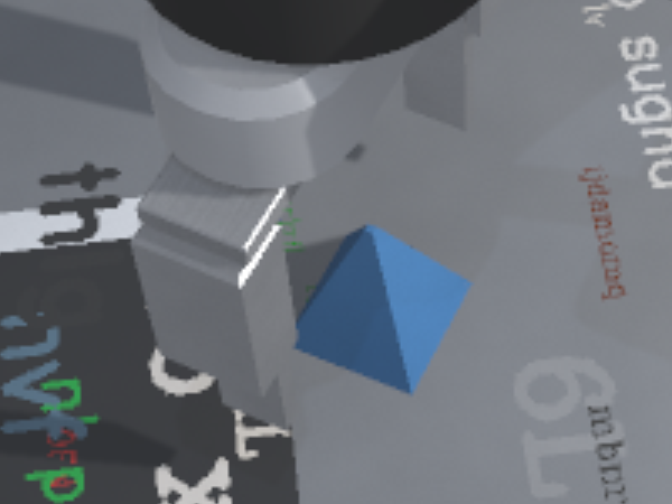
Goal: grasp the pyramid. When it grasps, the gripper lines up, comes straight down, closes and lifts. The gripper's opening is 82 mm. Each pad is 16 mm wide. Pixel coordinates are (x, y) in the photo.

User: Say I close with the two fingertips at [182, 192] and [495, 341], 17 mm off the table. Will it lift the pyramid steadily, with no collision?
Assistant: Yes.
